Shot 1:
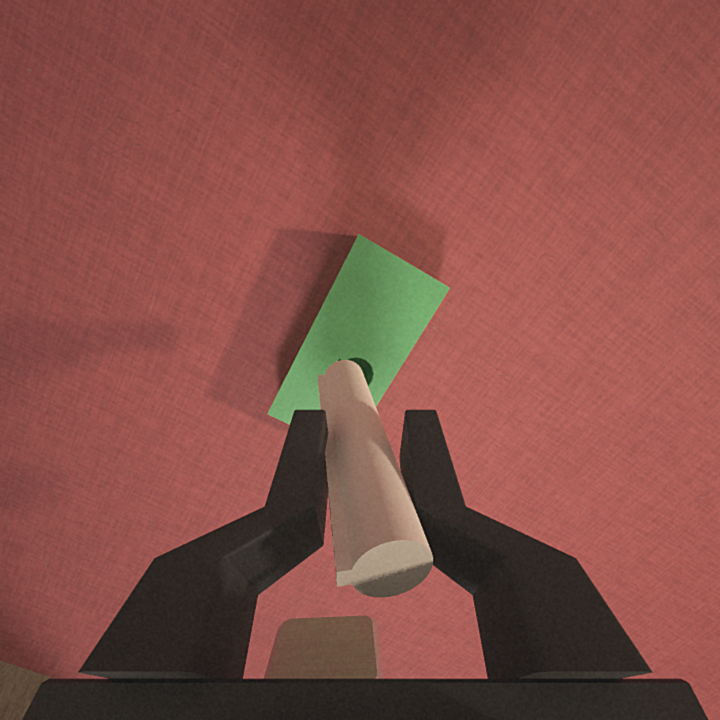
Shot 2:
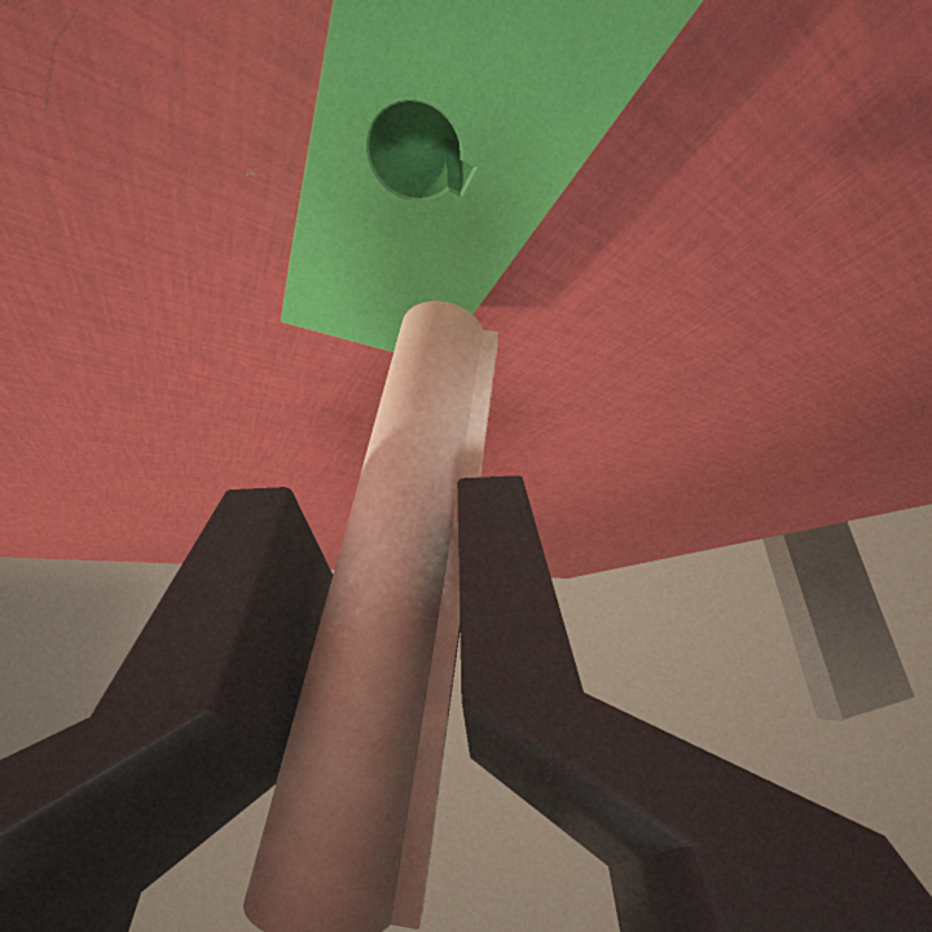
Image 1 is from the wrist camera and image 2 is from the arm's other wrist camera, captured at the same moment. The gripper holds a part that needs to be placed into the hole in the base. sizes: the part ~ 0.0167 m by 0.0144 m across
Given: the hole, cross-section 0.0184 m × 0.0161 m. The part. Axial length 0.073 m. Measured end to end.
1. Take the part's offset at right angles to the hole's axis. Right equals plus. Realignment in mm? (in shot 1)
5 mm

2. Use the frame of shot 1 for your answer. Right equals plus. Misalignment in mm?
-5 mm

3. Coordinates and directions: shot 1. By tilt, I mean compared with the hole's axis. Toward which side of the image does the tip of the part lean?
Left

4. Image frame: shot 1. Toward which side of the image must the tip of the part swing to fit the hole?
Right

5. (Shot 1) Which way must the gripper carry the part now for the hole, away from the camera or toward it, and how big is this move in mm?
Away from the camera, 10 mm.

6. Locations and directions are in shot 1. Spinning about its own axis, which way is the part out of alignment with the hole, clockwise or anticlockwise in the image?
It's out anticlockwise.

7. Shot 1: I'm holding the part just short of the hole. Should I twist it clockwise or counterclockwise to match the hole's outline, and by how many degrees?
Clockwise, 28.9 degrees.

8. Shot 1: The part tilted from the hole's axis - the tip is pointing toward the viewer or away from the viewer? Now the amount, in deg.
4.0° toward

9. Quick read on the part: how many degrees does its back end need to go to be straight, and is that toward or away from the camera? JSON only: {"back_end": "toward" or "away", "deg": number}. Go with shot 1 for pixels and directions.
{"back_end": "toward", "deg": 4.0}
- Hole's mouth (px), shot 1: (355, 374)
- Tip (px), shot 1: (343, 377)
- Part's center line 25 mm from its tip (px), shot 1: (353, 414)
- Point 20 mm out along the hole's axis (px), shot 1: (354, 391)
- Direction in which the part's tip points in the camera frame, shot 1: [-0.17, -0.40, 0.90]
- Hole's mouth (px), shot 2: (415, 155)
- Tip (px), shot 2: (443, 334)
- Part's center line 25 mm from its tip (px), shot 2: (416, 461)
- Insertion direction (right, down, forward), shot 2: [-0.05, -0.93, 0.37]
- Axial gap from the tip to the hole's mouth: 3.1 cm
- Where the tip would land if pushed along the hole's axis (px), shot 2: (439, 209)
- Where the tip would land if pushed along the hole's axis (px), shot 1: (347, 353)

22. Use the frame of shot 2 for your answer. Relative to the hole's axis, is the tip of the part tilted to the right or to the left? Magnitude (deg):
10.3° right

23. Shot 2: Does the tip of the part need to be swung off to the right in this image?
No.

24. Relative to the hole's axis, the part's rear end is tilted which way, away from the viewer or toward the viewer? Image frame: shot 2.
Toward

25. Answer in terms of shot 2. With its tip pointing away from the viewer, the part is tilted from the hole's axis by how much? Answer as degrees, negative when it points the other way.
+4.3
